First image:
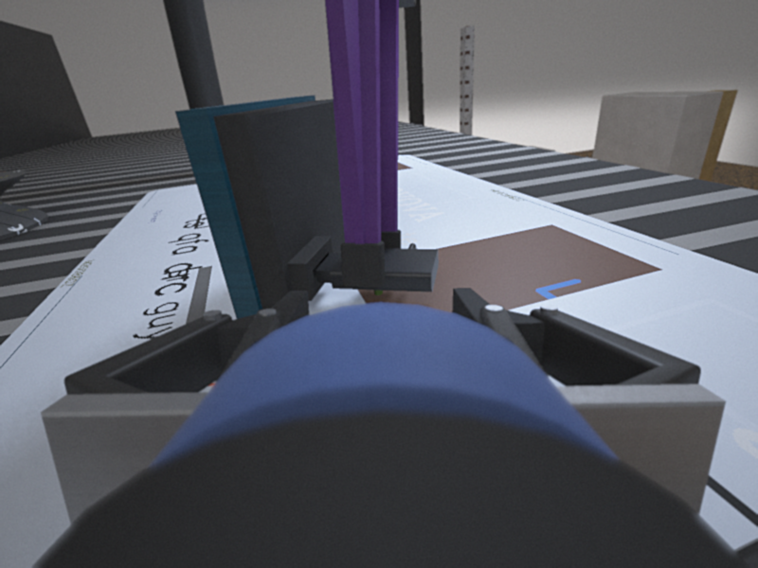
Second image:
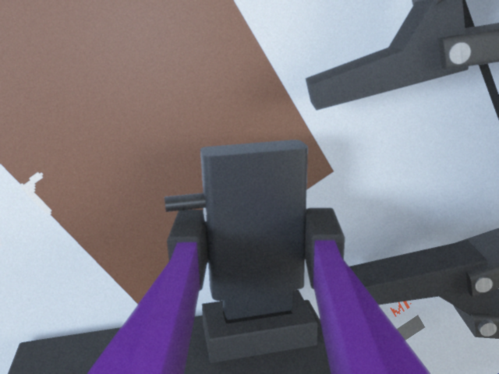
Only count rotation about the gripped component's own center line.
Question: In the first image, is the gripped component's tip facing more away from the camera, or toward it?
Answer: away
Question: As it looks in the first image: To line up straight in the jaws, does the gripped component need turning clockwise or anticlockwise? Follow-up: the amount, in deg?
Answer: clockwise, 12.7°
